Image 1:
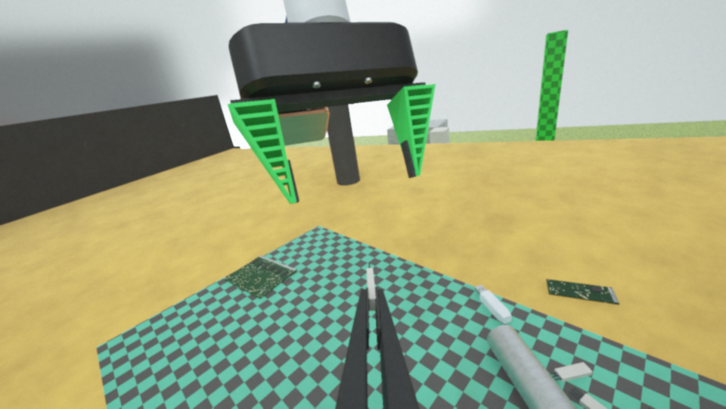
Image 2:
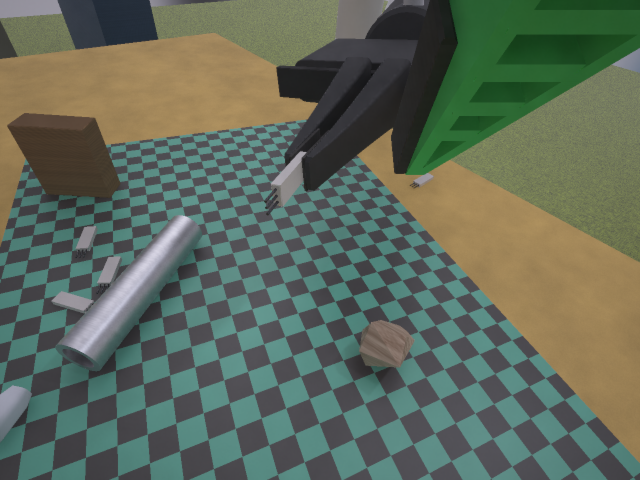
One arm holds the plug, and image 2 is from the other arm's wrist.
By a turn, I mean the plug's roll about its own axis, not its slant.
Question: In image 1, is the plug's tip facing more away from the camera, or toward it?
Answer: Away
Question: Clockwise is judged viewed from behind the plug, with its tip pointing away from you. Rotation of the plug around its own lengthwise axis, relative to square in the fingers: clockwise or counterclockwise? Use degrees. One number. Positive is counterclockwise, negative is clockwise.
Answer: 1
